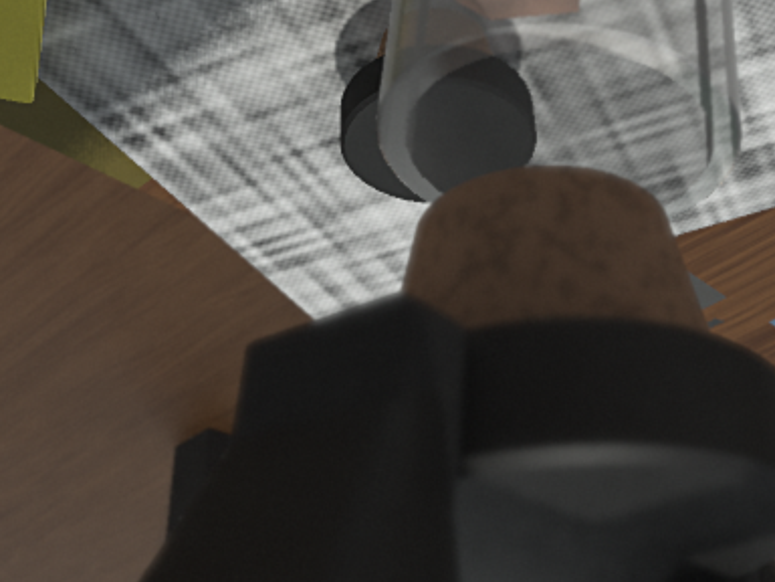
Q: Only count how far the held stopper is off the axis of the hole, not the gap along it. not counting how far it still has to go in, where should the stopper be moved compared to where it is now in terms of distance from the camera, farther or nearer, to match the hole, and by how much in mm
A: nearer, 1.0 mm
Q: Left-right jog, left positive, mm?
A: -1.4 mm
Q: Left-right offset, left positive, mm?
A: 1.4 mm
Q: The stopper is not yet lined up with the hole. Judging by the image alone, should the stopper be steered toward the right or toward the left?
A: Toward the right
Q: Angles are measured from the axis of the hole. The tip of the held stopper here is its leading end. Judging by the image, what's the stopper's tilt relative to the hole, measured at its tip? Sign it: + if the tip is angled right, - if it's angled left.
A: -4°
